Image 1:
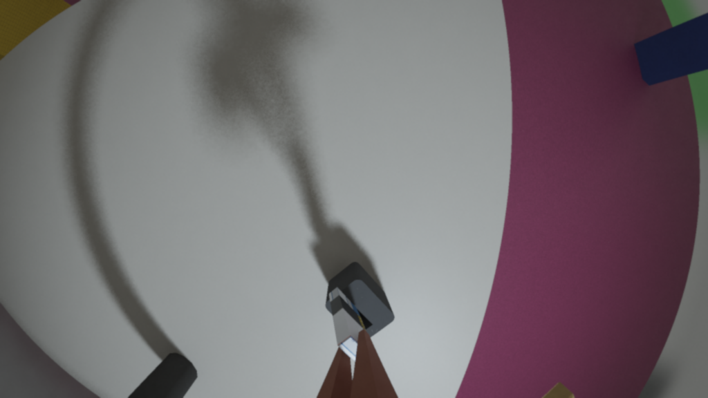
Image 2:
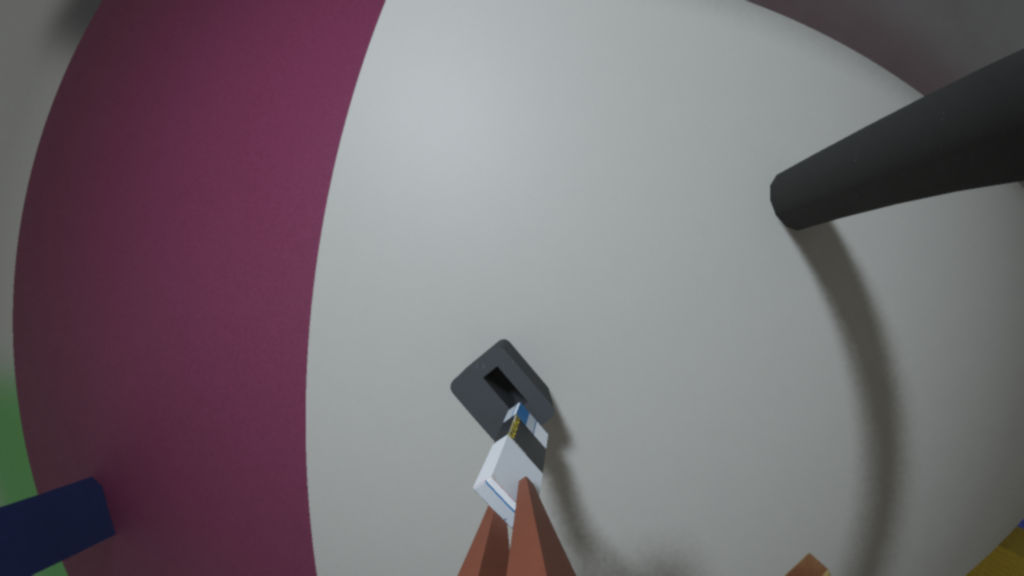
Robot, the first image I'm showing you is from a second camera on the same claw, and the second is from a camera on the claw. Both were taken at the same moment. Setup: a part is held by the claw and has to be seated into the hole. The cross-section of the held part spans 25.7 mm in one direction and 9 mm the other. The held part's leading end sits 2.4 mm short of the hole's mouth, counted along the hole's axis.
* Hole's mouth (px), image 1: (358, 318)
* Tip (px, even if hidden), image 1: (342, 300)
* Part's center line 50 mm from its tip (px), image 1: (350, 325)
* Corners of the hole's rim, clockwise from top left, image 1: (343, 311), (353, 304), (372, 324), (363, 331)
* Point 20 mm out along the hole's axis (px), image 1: (359, 329)
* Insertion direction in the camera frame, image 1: [-0.04, -0.05, 1.00]
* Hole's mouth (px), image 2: (505, 389)
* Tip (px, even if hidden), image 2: (528, 422)
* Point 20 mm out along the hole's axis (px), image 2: (503, 397)
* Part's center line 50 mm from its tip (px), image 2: (517, 461)
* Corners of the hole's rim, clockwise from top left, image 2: (482, 377), (497, 365), (528, 401), (513, 413)
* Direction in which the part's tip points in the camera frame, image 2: [0.14, -0.03, 0.99]
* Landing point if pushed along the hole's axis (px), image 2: (528, 421)
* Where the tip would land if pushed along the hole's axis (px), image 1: (342, 299)

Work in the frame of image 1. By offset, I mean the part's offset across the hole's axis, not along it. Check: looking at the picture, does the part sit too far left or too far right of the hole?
Too far left

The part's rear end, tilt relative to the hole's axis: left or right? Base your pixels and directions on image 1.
Right

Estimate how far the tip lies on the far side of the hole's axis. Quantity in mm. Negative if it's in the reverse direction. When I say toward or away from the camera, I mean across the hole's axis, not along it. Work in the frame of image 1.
-19.9

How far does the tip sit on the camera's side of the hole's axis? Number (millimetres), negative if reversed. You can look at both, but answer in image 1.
19.9

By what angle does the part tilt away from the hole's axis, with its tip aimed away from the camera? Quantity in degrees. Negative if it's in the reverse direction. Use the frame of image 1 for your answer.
4

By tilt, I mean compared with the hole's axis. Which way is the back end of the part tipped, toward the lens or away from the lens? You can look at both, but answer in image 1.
Toward the lens

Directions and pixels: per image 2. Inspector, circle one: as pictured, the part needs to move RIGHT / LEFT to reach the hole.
Left
